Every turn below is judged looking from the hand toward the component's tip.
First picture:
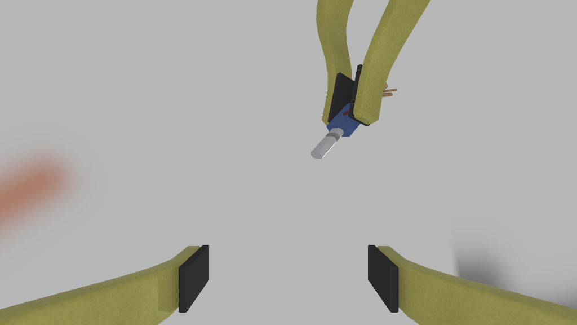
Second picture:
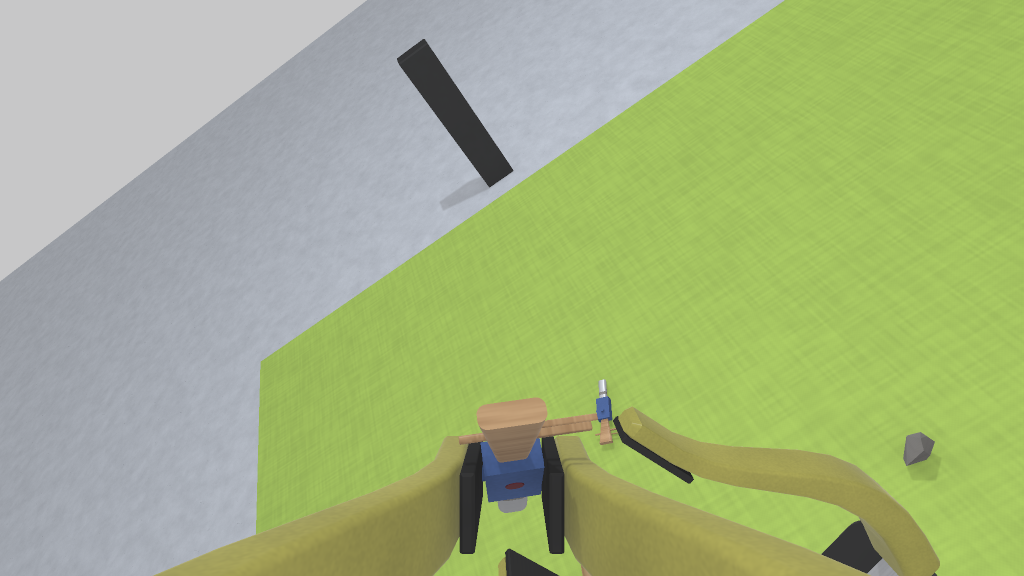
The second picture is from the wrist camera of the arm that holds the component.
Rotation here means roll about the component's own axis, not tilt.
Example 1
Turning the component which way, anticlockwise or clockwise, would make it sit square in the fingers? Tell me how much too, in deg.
clockwise, 8 deg
